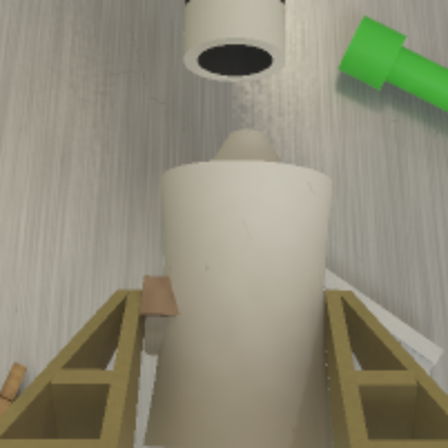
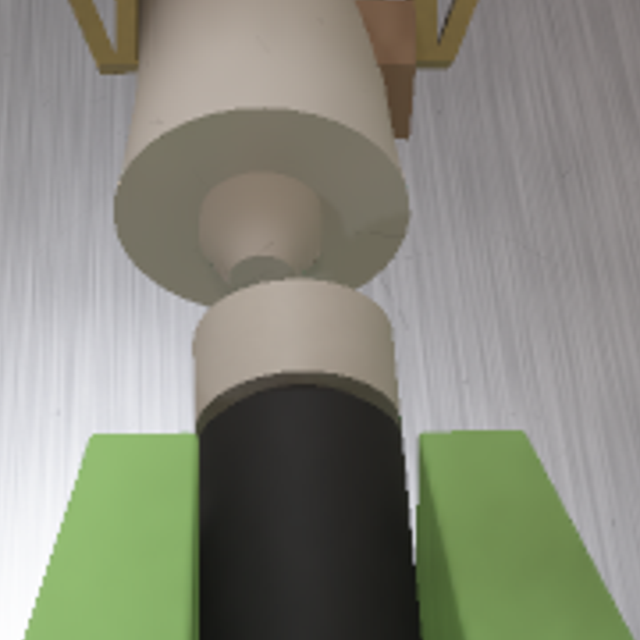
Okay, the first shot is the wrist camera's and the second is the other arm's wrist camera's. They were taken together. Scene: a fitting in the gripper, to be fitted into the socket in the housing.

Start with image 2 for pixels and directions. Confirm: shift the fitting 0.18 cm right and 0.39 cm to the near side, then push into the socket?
No. Swing the fitting's back end 5 deg to the near side, pivoting on its leading end. Then make that move, and push it straight in.
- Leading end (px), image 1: (248, 135)
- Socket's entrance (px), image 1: (235, 60)
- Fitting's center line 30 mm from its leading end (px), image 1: (240, 407)
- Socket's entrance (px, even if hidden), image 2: (292, 340)
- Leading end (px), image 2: (261, 278)
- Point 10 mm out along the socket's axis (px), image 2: (285, 217)
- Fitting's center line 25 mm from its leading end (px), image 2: (259, 30)
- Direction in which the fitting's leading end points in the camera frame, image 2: [-0.01, 0.69, -0.73]
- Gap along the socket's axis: 0.81 cm
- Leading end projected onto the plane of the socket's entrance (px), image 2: (266, 377)
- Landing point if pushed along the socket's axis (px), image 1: (247, 74)
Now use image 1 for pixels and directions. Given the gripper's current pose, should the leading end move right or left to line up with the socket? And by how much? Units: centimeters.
Left, 0.15 cm
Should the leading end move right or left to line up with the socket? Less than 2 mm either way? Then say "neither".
neither
